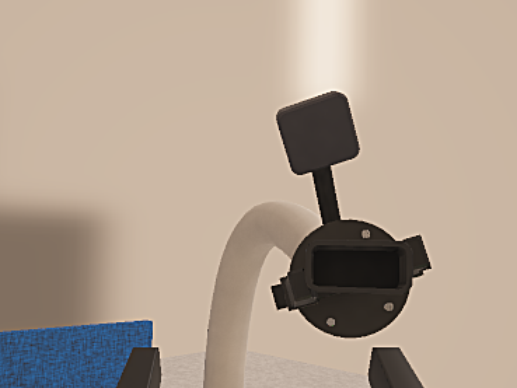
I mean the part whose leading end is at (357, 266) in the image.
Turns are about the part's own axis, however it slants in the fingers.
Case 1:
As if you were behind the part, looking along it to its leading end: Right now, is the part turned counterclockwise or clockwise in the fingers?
Counterclockwise
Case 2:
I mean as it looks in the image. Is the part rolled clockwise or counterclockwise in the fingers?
Clockwise
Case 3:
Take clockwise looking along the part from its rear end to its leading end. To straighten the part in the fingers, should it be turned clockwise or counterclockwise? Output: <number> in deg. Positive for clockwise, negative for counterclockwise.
18
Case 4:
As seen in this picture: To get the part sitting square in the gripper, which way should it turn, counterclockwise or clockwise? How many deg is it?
Counterclockwise, 18°
